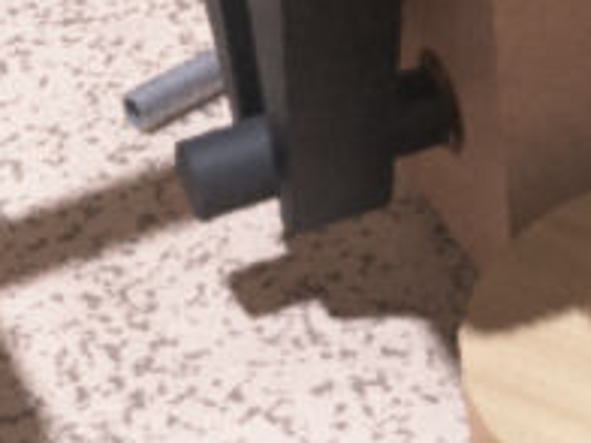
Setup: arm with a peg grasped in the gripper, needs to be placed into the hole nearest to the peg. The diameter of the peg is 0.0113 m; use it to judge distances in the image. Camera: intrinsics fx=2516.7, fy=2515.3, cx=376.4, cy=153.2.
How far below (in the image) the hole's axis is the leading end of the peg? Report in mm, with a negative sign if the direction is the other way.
0.1

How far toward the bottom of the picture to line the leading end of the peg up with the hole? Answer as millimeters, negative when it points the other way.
-0.1

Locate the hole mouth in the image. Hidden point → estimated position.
(440, 101)

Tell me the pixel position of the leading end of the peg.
(432, 104)

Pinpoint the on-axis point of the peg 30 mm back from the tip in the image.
(224, 170)

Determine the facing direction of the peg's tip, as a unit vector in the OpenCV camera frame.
[0.92, -0.30, 0.26]

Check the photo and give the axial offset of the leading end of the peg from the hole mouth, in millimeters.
1.1 mm

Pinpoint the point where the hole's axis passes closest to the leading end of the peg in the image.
(433, 103)
